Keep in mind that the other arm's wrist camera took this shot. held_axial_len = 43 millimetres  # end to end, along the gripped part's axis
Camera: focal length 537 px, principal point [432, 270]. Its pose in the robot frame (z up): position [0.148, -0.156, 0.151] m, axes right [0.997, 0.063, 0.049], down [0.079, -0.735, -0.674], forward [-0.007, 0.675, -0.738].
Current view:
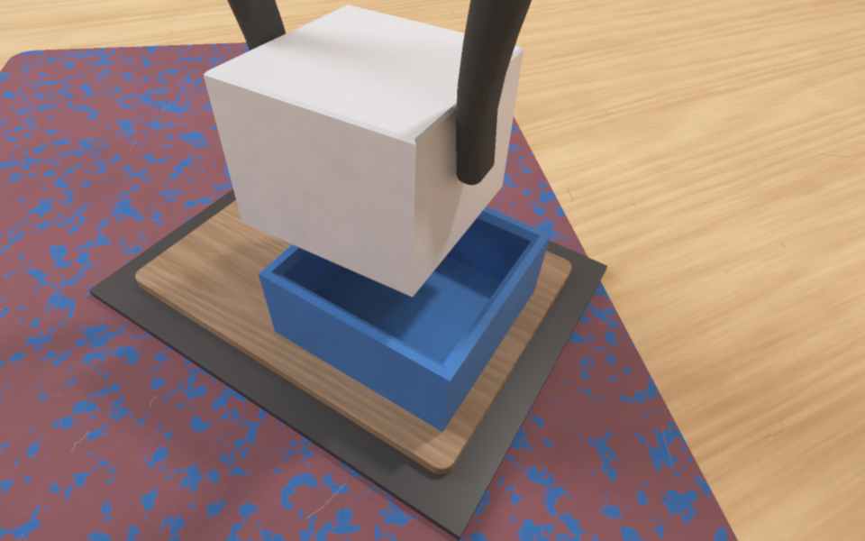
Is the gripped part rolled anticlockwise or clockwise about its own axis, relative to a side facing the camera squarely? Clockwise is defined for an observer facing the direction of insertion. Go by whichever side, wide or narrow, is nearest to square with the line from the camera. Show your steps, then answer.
Across its leading end, its midline runs from [307, 177] to [460, 236]
Square to the camera, that would run from [287, 207] to [469, 203]
So it's rolled about 34° clockwise
Answer: clockwise
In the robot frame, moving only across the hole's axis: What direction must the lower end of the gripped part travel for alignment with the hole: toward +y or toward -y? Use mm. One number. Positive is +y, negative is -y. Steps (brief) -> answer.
Move to the right ≈ 9.6 mm, along [0.99, 0.11, 0.00]
Move away from the viewer ≈ -6.3 mm, along [-0.11, 0.99, 0.00]
y: 9.6 × 0.11 + -6.3 × 0.99 = -5.2 mm
Answer: -5.2
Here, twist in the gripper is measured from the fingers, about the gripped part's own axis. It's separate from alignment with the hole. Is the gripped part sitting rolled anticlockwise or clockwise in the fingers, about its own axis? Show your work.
Across its leading end, its midline runs from [307, 177] to [460, 236]
Square in the fingers, that would run from [311, 174] to [456, 240]
So it's rolled about 4° anticlockwise
Answer: anticlockwise
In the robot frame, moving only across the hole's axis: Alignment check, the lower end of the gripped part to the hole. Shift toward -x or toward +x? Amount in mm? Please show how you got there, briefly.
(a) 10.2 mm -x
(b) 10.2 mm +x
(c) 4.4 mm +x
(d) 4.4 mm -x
Move to the right ≈ 9.6 mm, along [0.99, 0.11, 0.00]
Move away from the viewer ≈ -6.3 mm, along [-0.11, 0.99, 0.00]
x: 9.6 × 0.99 + -6.3 × -0.11 = 10.2 mm
Answer: b
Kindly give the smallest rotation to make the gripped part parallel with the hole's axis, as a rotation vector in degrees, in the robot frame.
[4, 1, 0]
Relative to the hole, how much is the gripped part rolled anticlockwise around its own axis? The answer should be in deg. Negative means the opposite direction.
3
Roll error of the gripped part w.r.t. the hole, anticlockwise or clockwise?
anticlockwise
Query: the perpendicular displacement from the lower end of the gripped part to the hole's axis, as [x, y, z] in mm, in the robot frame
[10.2, -5.2, 0.0]
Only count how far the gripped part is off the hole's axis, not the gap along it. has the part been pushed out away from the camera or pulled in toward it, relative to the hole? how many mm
pushed out away from the camera, 6.3 mm
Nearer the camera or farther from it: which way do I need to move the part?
Nearer the camera.
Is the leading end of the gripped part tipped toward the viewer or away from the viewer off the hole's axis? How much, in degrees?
toward, 4 degrees
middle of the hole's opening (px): [412, 252]
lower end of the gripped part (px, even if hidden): [379, 205]
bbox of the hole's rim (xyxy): [281, 174, 532, 359]
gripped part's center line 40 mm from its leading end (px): [374, 69]
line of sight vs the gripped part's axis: 53 degrees
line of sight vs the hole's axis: 44 degrees
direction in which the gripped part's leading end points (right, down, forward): [-0.04, 0.72, 0.69]
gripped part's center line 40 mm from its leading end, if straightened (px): [375, 74]
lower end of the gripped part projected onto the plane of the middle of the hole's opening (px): [380, 238]
